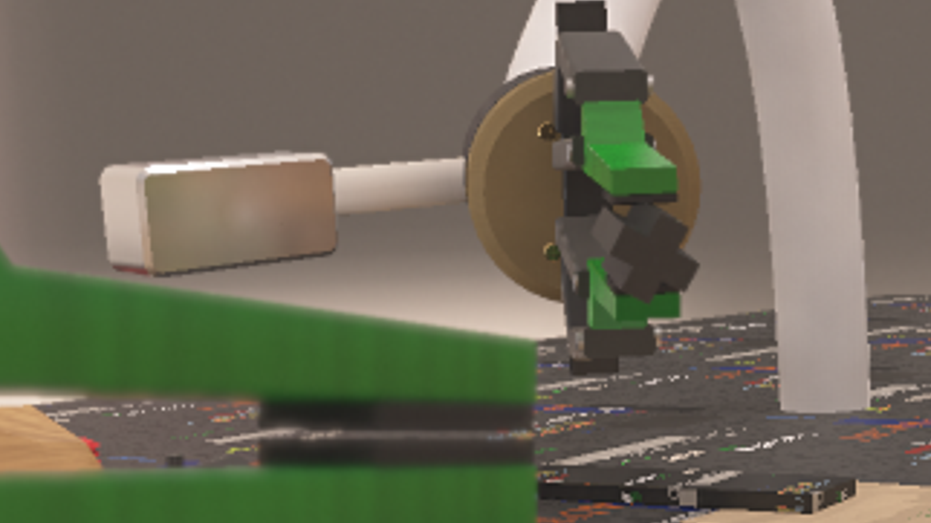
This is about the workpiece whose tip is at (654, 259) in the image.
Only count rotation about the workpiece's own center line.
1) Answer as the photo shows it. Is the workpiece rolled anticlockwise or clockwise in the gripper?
Clockwise
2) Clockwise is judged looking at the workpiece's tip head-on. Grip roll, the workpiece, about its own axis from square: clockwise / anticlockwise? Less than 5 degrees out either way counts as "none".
Clockwise
